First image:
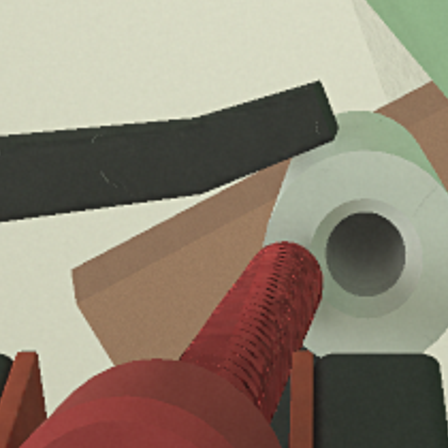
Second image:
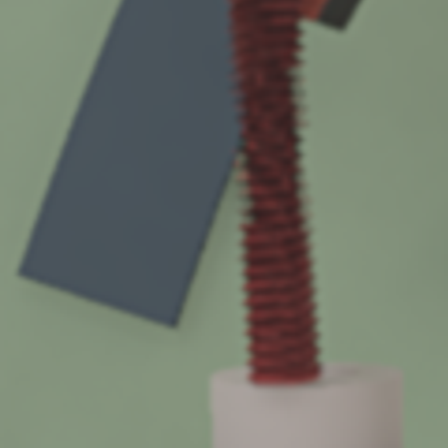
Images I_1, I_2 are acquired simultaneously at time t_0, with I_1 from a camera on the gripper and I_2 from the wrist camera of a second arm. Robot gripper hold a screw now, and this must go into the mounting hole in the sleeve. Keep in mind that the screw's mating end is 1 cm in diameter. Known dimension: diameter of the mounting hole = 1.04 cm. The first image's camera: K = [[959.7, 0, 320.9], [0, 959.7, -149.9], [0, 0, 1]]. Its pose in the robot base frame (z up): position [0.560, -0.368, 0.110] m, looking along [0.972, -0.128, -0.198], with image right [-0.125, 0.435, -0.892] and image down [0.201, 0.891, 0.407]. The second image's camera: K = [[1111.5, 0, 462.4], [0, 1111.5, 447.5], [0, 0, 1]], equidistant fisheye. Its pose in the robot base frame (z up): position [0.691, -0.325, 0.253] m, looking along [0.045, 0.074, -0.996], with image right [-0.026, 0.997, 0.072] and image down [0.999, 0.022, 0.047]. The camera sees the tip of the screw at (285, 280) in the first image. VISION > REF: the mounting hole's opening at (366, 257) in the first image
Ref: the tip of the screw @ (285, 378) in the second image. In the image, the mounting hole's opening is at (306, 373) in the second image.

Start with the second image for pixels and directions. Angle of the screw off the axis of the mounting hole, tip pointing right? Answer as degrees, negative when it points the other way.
2.6

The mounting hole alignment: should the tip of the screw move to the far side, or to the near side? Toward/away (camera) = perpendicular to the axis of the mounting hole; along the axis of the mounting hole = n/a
Far side

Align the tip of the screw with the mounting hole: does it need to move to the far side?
Yes

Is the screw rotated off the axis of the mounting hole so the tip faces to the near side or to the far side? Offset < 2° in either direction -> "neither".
Far side

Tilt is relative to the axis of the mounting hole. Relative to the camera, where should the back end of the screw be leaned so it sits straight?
Away from the camera
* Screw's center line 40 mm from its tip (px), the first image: (214, 408)
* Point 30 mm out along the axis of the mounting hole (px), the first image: (373, 334)
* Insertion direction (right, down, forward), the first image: [0.02, 0.17, 0.98]
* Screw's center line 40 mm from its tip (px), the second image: (267, 60)
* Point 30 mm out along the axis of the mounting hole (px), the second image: (304, 151)
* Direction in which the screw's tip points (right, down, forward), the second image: [0.03, 0.96, 0.28]
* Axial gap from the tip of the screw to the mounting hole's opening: 0.6 mm
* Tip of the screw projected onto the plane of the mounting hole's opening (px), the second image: (285, 383)
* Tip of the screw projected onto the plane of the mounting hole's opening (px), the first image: (286, 279)

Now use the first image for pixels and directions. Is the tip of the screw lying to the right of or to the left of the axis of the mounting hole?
Left

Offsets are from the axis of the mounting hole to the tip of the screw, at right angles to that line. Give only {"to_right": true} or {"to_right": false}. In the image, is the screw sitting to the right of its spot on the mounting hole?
{"to_right": false}
